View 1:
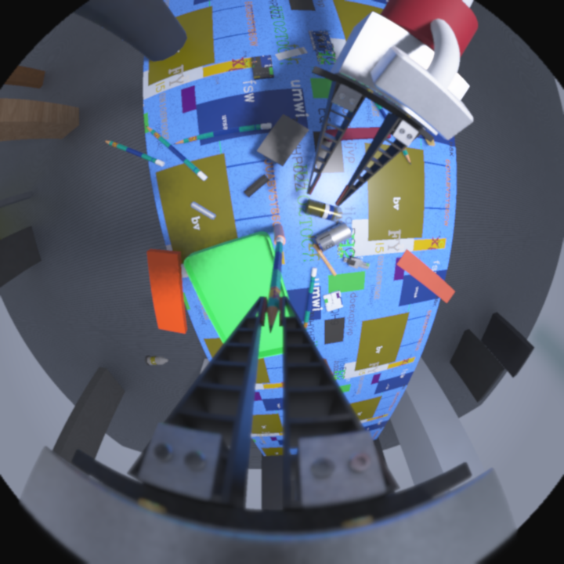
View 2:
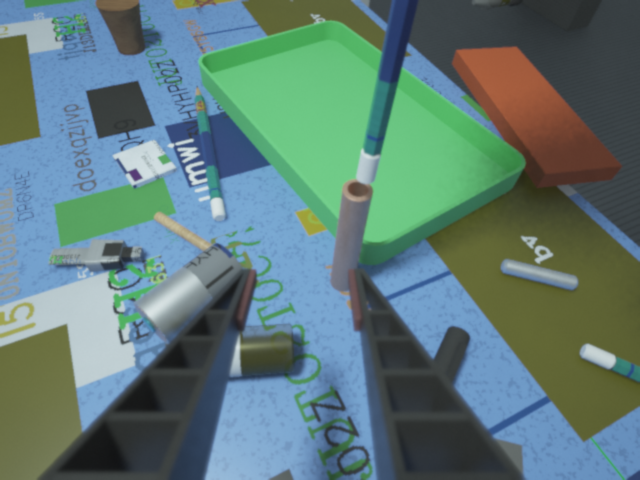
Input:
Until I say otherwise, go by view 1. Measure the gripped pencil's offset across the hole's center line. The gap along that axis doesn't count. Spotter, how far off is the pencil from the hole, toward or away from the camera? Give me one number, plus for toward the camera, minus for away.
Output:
+4 mm

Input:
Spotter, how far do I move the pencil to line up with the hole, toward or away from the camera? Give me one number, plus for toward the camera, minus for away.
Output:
-4 mm

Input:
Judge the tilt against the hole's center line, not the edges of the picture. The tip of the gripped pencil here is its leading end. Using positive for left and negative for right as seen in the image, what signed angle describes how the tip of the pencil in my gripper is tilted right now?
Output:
-4°

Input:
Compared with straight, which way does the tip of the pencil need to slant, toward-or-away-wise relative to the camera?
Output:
Away from the camera

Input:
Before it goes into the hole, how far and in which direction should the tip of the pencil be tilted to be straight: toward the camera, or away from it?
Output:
3° away from the camera

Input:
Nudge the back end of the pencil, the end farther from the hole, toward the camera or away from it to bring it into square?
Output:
Toward the camera
